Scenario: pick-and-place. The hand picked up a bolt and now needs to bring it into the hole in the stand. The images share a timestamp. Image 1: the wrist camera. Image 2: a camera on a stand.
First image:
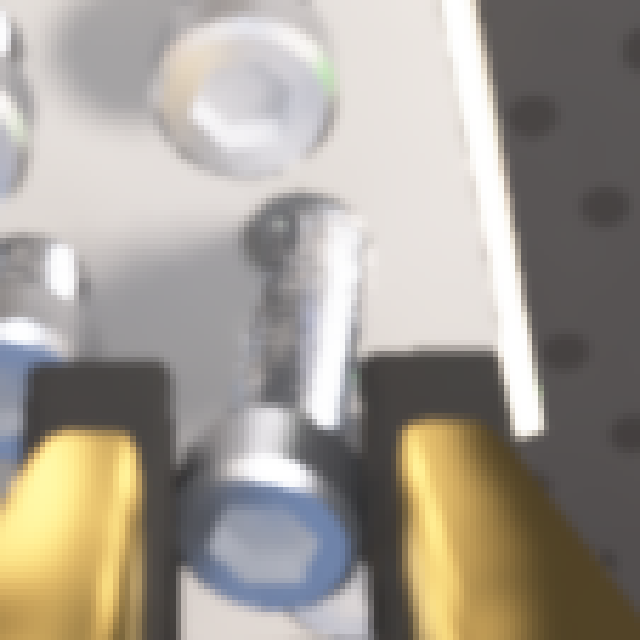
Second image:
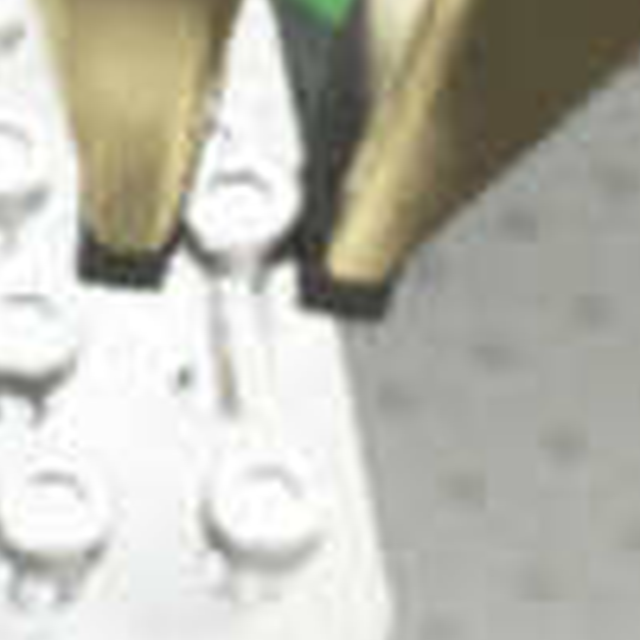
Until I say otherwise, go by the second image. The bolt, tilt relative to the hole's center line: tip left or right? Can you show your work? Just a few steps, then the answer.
Tip at [232, 387]
30 mm back along its center line: [237, 211]
If it were straight, that would be at [278, 214]
The difference has a component of 40.5 px left
At about 10.48 px/mm, that's 40.5 / 10.48 = 3.9 mm
Its rear end leans asin(3.9 / 30) = 7° that way, so its tip points right
So: Right
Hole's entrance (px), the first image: [301, 243]
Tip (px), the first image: [322, 247]
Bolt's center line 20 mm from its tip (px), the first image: [288, 417]
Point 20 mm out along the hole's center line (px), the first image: [304, 413]
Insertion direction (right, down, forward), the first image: [0.06, -0.47, 0.88]
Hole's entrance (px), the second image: [216, 389]
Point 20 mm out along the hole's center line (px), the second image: [245, 276]
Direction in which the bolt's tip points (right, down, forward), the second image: [0.11, 0.67, 0.74]
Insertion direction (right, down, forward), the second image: [-0.02, 0.66, 0.75]
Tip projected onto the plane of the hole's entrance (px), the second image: [231, 391]
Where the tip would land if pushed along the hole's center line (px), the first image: [322, 242]
